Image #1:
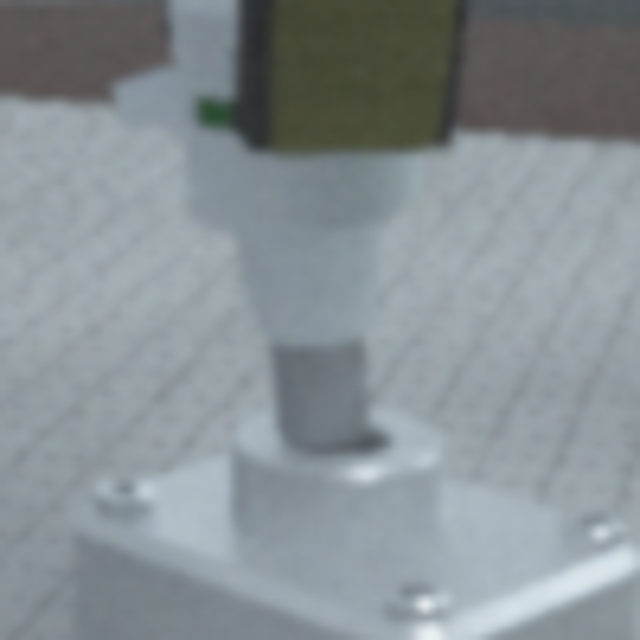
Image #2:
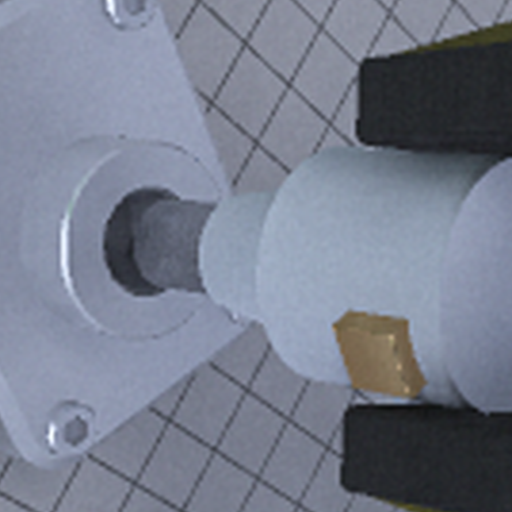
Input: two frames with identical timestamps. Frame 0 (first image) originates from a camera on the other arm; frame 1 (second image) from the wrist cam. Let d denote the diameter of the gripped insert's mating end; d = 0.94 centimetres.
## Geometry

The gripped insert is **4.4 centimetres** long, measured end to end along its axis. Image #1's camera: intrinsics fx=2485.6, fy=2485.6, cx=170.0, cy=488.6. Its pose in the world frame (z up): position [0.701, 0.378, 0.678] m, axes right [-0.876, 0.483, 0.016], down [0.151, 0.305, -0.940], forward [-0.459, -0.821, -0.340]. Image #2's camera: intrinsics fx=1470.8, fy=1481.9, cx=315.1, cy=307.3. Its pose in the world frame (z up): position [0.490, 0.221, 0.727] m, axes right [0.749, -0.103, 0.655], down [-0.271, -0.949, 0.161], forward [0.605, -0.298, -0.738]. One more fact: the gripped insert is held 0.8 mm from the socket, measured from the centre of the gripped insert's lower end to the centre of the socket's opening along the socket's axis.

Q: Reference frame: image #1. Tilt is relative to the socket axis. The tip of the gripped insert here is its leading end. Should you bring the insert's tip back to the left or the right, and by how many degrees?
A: The left, 6°
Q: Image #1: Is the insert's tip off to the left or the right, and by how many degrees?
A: The right, 6°
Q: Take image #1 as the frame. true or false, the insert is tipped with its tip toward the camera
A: false
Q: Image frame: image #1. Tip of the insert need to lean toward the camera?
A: Yes
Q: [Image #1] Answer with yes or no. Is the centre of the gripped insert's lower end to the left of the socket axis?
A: Yes
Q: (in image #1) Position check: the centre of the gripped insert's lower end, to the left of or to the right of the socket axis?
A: Left
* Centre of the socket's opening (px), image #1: [338, 436]
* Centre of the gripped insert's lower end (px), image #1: [324, 429]
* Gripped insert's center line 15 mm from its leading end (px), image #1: [313, 286]
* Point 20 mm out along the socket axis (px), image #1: [346, 239]
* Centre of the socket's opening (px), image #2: [149, 241]
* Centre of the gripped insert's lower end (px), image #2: [165, 242]
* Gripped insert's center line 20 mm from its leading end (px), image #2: [306, 260]
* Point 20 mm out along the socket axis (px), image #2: [269, 268]
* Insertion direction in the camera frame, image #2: [-0.65, -0.16, 0.74]
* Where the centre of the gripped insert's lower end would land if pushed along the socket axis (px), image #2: [160, 241]
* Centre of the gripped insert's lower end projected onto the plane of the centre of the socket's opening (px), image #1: [324, 437]
